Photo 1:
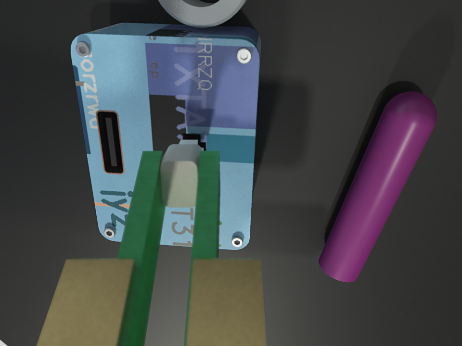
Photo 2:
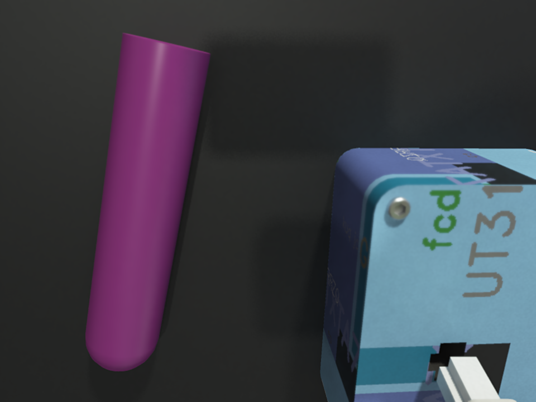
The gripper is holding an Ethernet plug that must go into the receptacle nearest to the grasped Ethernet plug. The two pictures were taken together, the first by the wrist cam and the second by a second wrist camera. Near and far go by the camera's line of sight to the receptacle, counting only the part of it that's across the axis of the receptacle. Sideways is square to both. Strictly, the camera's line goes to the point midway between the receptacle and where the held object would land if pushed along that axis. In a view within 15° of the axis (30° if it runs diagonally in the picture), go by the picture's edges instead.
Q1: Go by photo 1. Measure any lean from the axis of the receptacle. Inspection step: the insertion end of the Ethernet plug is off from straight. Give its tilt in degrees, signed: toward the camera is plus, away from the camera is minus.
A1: -8°
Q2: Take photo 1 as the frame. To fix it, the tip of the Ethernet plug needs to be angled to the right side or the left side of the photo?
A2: It needs to be angled to the right side.
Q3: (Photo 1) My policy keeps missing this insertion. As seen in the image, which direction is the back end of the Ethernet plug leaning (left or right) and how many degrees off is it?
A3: Right, 2 degrees
